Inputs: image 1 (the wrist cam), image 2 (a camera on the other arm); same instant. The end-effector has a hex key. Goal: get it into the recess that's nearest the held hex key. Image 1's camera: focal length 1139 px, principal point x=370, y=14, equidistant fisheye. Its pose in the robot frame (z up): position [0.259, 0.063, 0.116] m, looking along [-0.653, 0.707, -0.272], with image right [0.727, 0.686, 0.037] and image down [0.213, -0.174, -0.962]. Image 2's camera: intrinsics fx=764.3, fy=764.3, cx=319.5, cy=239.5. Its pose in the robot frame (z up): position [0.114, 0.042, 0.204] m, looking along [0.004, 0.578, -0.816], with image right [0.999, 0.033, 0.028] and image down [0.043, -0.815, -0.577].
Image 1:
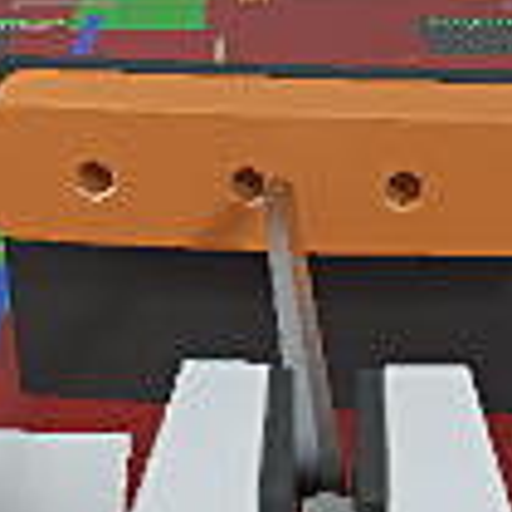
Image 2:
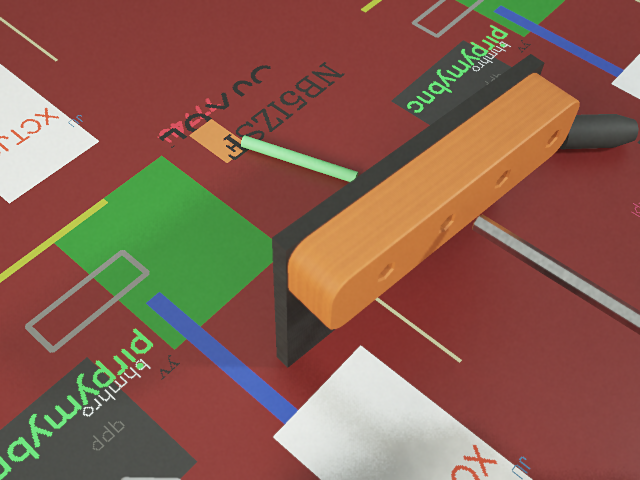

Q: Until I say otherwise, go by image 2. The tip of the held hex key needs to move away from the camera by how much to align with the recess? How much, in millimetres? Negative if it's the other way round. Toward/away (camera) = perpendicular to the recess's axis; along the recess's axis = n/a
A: -1

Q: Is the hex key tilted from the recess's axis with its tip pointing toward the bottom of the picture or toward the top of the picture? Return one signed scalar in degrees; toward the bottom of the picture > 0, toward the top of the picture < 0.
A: 6

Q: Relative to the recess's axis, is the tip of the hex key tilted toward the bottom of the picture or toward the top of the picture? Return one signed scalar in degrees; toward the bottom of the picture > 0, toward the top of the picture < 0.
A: 6

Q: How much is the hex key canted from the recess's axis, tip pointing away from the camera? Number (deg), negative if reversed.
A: -2

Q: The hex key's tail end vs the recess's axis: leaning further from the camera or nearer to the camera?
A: further
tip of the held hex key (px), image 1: x=277, y=190
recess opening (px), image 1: x=247, y=186
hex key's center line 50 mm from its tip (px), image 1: x=305, y=387
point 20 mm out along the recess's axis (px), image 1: x=235, y=253
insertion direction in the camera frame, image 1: [-0.02, -0.27, 0.96]
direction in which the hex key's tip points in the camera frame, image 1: [-0.13, -0.23, 0.96]
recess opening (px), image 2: x=447, y=223
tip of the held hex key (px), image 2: x=476, y=221
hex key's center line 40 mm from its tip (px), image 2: x=621, y=311
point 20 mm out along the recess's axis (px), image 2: x=508, y=272
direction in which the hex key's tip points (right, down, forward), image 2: [-0.75, -0.53, 0.40]
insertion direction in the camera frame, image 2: [-0.68, -0.61, 0.41]
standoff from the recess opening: 5 mm
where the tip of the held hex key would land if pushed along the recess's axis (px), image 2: x=460, y=208
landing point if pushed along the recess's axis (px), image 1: x=279, y=174
